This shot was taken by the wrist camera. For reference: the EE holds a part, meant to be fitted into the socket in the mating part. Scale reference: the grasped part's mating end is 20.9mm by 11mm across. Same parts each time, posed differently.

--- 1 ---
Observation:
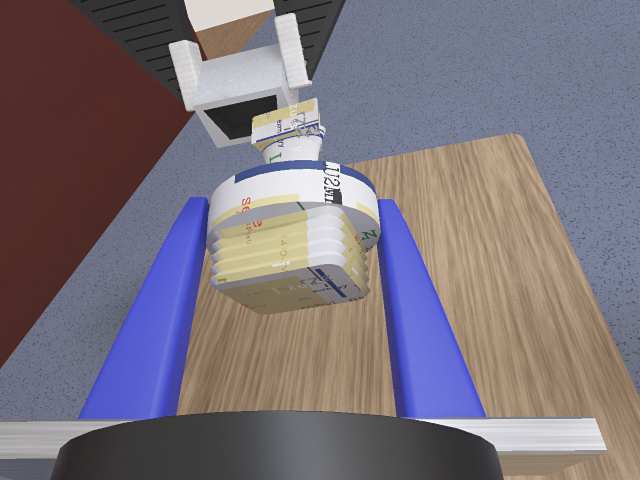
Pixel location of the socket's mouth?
(247, 119)

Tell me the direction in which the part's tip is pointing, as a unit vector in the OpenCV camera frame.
[-0.04, -0.89, 0.46]

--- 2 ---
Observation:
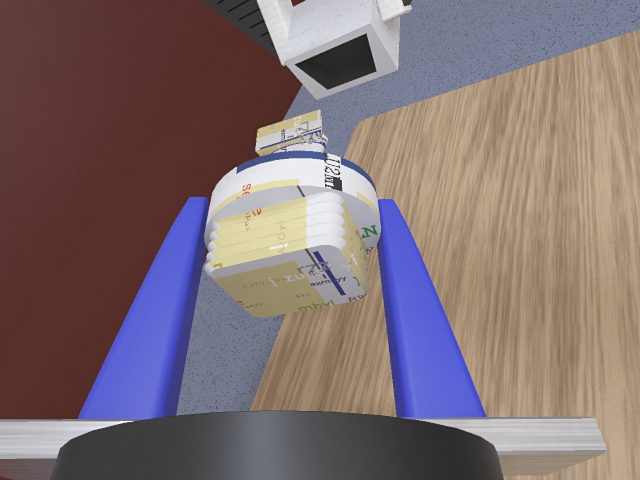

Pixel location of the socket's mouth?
(340, 65)

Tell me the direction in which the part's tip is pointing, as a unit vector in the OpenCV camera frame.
[-0.01, -0.80, 0.60]

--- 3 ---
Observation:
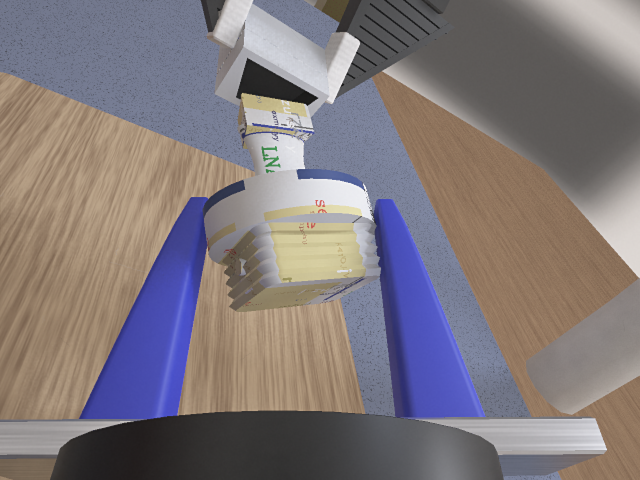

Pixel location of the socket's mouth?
(272, 95)

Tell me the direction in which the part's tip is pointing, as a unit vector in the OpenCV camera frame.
[-0.22, -0.92, 0.31]

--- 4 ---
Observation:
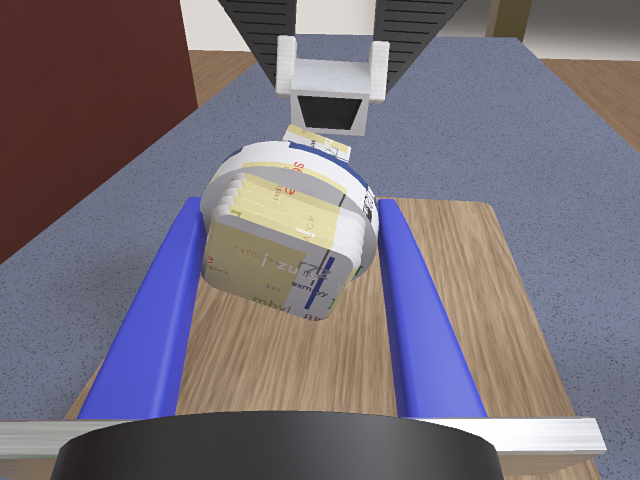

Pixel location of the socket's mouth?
(328, 113)

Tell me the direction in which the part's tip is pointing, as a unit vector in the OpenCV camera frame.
[0.16, -0.66, 0.73]

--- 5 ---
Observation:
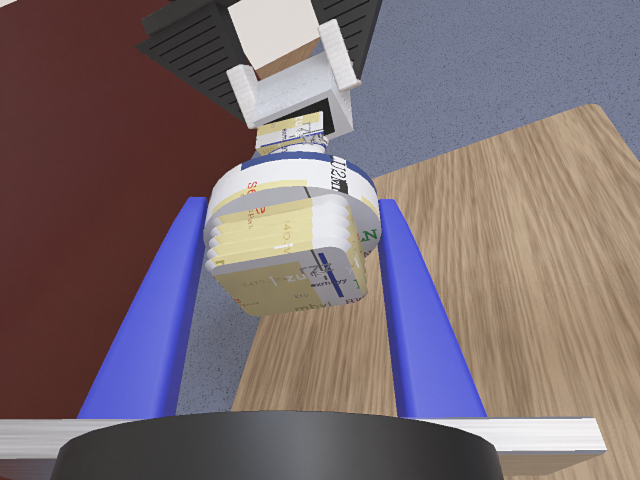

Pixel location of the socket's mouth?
(303, 126)

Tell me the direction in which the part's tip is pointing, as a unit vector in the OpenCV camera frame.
[-0.01, -0.80, 0.60]

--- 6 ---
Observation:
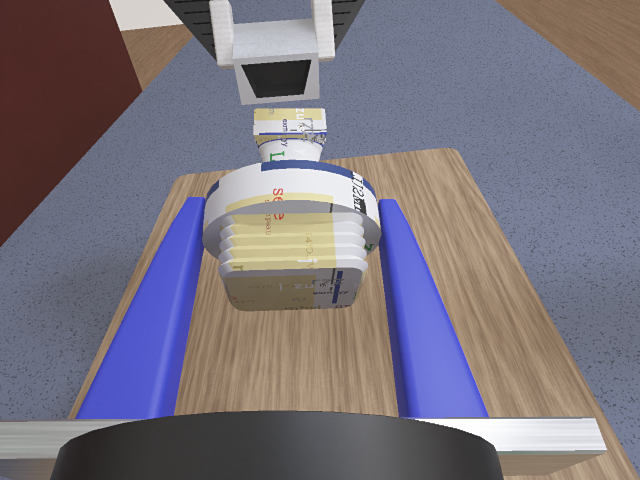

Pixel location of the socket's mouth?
(278, 79)

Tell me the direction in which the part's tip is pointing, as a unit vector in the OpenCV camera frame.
[-0.05, -0.87, 0.49]

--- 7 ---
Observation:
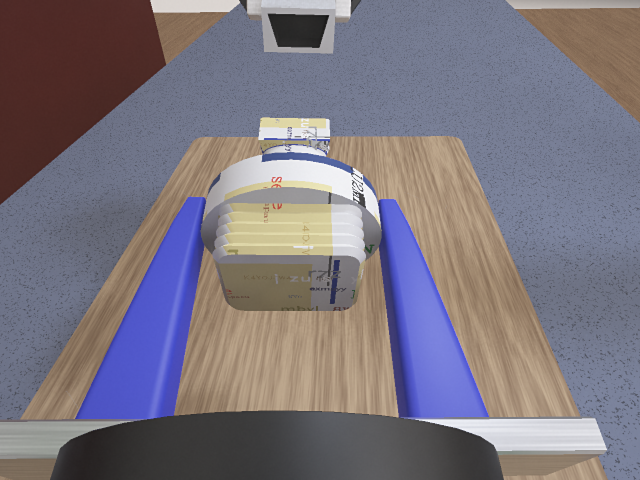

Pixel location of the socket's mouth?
(298, 31)

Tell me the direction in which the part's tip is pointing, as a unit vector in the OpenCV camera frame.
[-0.01, -0.80, 0.60]

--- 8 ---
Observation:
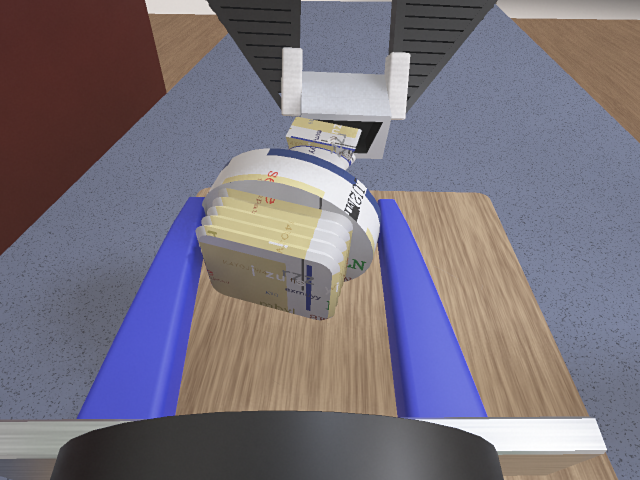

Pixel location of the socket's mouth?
(344, 137)

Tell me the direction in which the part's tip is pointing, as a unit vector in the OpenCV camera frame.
[0.27, -0.75, 0.60]
